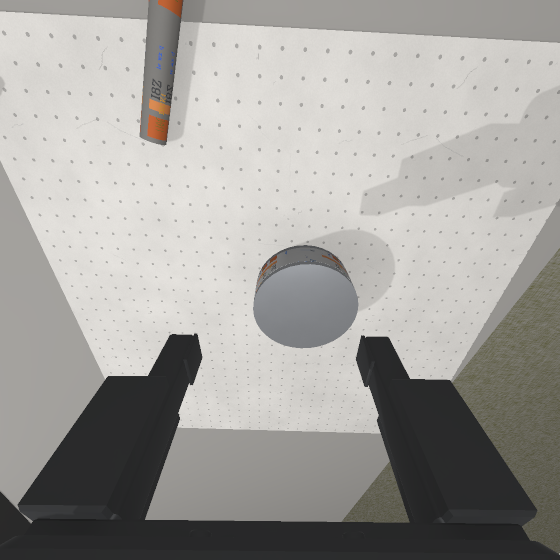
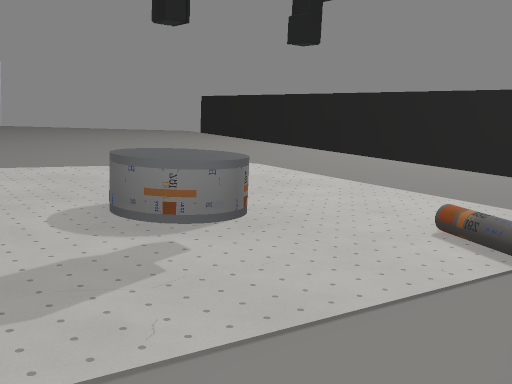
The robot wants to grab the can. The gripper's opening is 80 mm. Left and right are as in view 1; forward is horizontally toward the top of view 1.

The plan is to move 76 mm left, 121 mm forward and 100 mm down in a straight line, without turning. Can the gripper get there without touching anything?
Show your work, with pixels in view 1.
Path of the gripper's tip: (279, 346) to (153, 77)
Height above the table: 106 mm to 6 mm
Nothing is in the way.
Answer: Yes.
